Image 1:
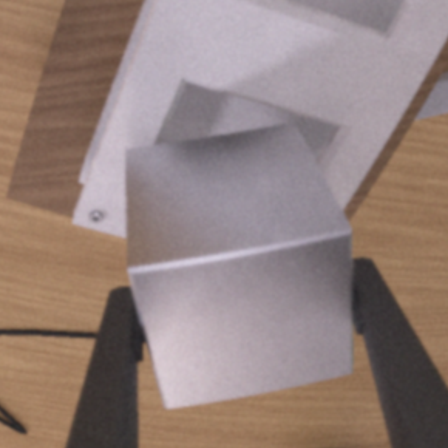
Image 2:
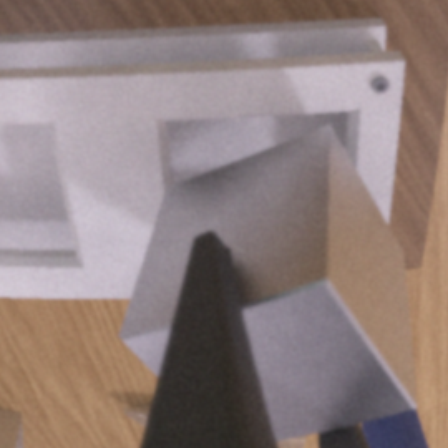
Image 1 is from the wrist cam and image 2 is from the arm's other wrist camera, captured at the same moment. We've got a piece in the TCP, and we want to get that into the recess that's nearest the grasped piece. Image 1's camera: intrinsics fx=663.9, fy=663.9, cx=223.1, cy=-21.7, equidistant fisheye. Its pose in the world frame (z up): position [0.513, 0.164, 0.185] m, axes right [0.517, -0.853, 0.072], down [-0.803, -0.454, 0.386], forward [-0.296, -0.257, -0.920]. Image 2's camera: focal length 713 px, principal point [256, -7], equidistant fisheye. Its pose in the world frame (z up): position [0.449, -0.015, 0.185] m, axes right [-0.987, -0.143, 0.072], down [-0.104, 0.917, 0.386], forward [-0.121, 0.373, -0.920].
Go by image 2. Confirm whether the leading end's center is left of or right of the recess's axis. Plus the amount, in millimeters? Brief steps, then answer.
Leading end at [288, 220], recess at [260, 193]
Gap along the axis ≈ 7.6 mm
Pushed straight in, it lands at [284, 200]
Its miss has a component of 23.0 px right
Scale that way ≈ 4.07 px/mm
Offset = 23.0 / 4.07 = 5.7 mm
Answer: right, 5.7 mm

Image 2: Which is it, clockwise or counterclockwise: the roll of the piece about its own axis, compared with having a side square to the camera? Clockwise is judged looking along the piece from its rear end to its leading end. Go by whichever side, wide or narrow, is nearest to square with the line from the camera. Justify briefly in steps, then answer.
Across its leading end, its midline runs from [214, 244] to [366, 191]
Square to the camera, that would run from [203, 211] to [373, 226]
So it's rolled about 31° counterclockwise
Answer: counterclockwise

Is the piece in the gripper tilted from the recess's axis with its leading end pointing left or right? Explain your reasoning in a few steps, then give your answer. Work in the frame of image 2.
Leading end at [288, 220]
30 mm back along its center line: [279, 312]
If it were straight, that would be at [303, 312]
The difference has a component of 24.1 px left
At about 4.87 px/mm, that's 24.1 / 4.87 = 4.9 mm
Its rear end leans asin(4.9 / 30) = 9° that way, so its leading end points right
Answer: right

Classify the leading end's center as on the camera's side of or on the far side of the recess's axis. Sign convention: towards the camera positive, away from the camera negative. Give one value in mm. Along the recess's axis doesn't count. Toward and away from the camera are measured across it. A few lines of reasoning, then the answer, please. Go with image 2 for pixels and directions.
Image 2: leading end at [288, 220], recess at [260, 193]
Image 1: leading end at [219, 205], recess at [235, 172]
Let g be the gap along the axis, d the offset away from image 2's camera, and s the offset to the right in image 2
s ≈ 5.6 mm
In image 2 it looks 7.1 mm out along the axis: 0.63 g + 0.78 d - 0.02 s = 7.1
In image 1 it looks 7.9 mm out along the axis: 0.64 g - 0.29 d + 0.71 s = 7.9
Solving: g = 7.6 mm, d = 3.1 mm
Answer: -3.1

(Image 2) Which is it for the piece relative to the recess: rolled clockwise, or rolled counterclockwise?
counterclockwise

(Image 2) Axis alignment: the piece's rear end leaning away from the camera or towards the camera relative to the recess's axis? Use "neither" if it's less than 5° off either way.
neither
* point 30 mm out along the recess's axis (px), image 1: [246, 253]
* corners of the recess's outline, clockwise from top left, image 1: [187, 86], [342, 131], [274, 243], [133, 209]
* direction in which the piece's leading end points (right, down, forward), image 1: [-0.14, -0.24, 0.96]
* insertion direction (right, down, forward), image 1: [-0.07, -0.39, 0.92]
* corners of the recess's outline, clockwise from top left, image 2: [165, 125], [351, 115], [342, 250], [179, 260]
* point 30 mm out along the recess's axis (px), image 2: [271, 280]
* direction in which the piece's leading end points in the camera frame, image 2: [0.10, -0.38, 0.92]
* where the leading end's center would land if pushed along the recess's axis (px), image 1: [217, 186]

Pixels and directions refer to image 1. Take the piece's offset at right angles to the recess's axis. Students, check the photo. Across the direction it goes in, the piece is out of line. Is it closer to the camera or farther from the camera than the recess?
Farther

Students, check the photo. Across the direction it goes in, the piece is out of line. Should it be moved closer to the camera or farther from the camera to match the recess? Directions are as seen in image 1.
Closer

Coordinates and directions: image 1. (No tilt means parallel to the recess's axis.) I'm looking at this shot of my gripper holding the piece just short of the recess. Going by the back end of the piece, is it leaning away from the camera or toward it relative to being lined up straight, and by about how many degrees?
Toward the camera, 8°
